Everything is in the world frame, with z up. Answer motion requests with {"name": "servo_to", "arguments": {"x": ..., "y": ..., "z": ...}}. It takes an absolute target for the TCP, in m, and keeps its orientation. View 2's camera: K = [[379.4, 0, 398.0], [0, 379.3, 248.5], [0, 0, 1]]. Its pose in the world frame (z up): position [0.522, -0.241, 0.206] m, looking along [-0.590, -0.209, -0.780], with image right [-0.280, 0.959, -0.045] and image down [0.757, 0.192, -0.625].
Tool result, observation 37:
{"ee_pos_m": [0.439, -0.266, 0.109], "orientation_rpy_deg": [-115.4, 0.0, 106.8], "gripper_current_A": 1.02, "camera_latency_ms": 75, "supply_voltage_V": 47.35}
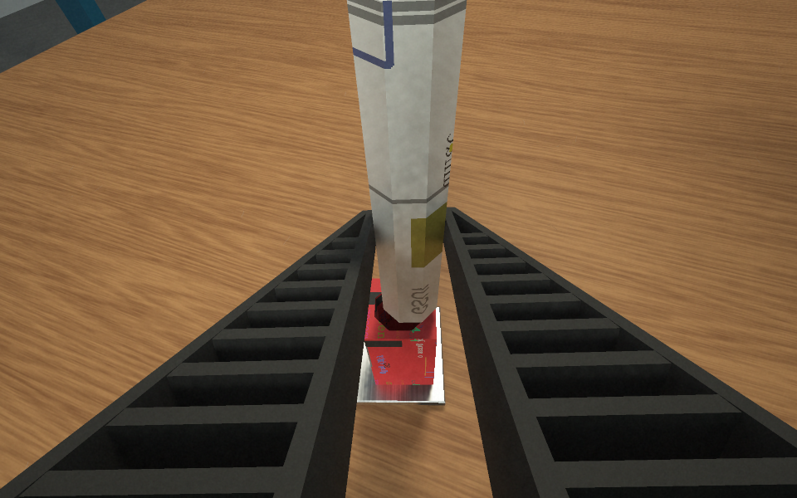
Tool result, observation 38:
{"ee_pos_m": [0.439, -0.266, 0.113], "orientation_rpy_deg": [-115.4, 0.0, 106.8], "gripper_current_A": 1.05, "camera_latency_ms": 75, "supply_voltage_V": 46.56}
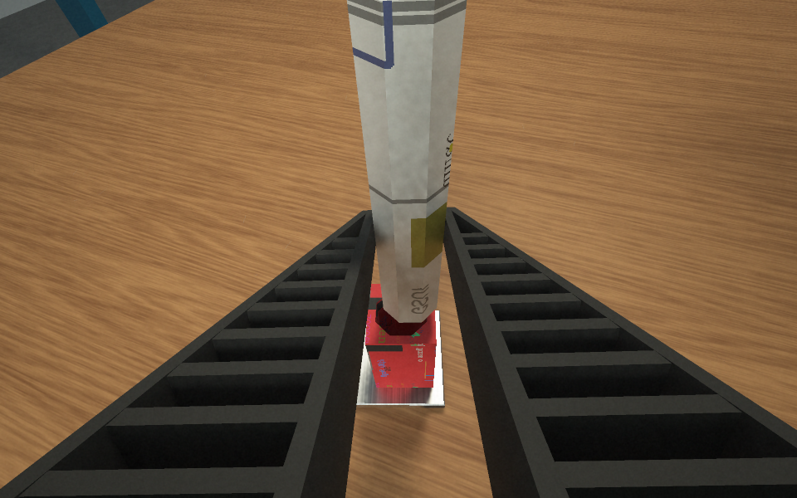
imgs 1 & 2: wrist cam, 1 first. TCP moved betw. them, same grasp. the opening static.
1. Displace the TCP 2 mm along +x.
{"name": "servo_to", "arguments": {"x": 0.441, "y": -0.266, "z": 0.113}}
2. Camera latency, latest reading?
75 ms
